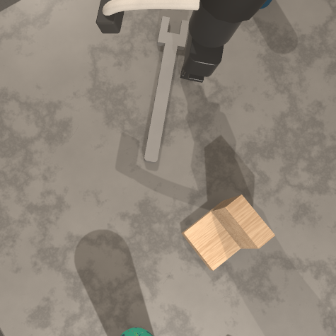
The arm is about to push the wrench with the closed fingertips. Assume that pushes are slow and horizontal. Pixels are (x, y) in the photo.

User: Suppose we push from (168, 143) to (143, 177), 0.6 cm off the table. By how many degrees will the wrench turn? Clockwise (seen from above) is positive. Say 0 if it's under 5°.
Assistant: 0
